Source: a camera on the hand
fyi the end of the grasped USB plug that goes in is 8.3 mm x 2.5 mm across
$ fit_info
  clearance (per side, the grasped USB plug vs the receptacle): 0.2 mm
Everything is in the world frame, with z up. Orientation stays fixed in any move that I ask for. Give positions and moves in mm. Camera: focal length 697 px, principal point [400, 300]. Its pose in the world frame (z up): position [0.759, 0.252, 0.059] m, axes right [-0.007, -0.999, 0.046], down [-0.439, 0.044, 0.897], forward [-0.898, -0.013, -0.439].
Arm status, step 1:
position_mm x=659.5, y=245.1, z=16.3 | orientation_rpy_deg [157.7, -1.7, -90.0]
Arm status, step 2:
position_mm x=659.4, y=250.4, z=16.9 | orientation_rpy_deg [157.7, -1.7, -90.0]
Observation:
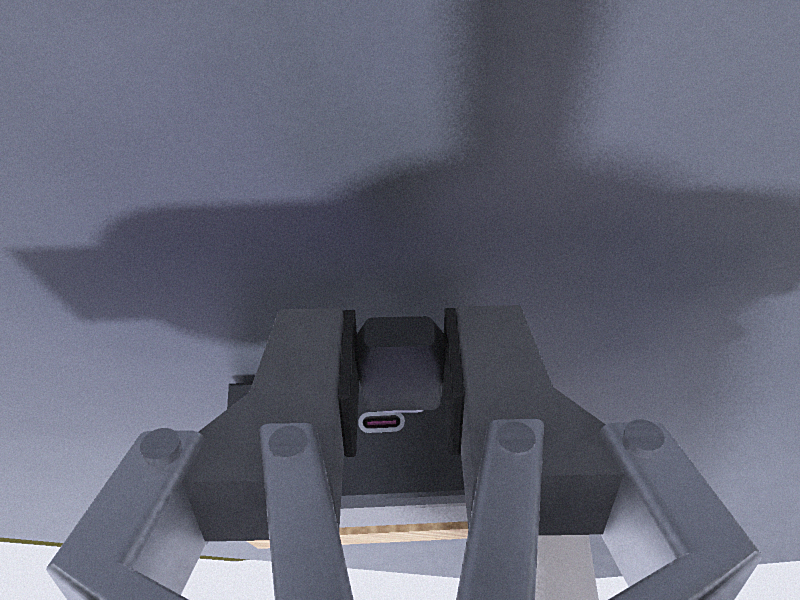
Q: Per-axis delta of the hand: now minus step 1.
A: x=-0.1, y=5.3, z=0.6
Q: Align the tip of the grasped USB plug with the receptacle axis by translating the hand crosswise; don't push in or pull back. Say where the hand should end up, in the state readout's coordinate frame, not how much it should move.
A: x=659.4, y=255.1, z=10.2
